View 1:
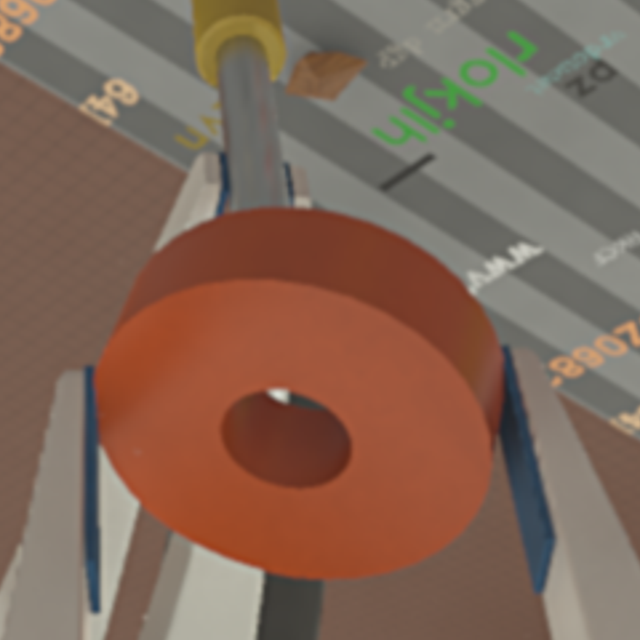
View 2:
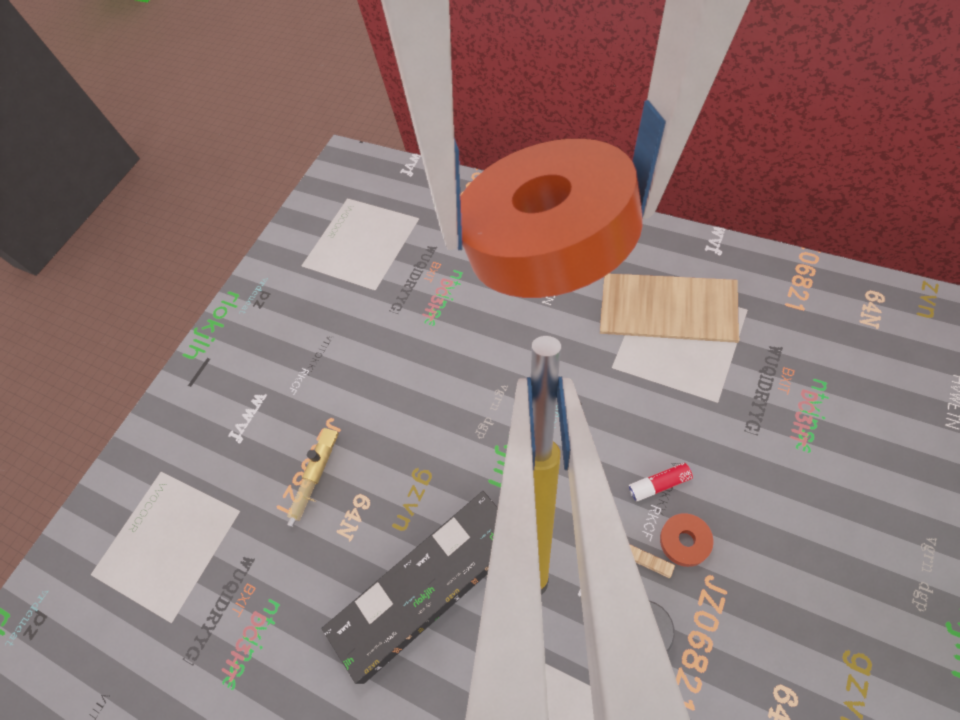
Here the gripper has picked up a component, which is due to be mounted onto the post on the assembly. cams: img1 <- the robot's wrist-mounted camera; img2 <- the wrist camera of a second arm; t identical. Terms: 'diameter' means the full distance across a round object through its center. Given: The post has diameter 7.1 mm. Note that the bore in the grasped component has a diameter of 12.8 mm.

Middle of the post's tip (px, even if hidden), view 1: (265, 249)
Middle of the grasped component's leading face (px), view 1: (309, 362)
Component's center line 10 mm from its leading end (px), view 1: (289, 429)
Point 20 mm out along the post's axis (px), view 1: (279, 363)
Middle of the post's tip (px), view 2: (546, 345)
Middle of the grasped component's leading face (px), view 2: (553, 236)
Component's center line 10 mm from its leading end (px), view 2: (543, 199)
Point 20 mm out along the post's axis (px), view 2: (550, 280)
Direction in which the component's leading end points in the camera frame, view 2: [0.30, 0.62, 0.72]
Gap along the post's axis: 27 mm
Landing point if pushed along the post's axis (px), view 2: (547, 327)
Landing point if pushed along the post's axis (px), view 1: (286, 204)
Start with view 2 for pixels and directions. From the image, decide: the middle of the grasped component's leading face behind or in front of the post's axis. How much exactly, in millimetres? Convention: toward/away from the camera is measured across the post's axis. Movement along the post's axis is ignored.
Behind, 7 mm
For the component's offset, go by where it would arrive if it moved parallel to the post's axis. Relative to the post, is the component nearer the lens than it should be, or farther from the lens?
Farther
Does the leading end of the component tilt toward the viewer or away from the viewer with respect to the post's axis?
Away
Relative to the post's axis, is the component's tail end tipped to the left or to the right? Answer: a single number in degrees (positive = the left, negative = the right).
15
